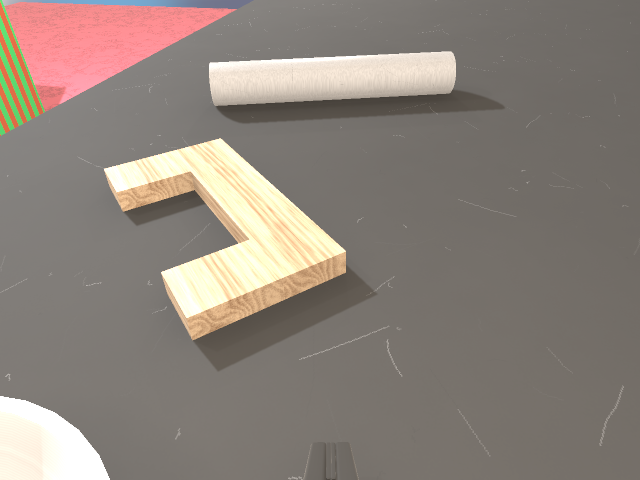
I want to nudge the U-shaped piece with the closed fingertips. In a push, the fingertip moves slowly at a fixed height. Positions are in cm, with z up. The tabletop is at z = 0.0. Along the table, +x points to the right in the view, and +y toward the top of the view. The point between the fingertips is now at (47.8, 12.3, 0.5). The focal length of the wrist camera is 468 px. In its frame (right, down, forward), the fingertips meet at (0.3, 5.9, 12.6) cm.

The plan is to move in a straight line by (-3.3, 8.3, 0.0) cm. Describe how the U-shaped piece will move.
It slides along with almost no turn.

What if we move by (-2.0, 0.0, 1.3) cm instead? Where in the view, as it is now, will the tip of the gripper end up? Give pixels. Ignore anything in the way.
(251, 433)
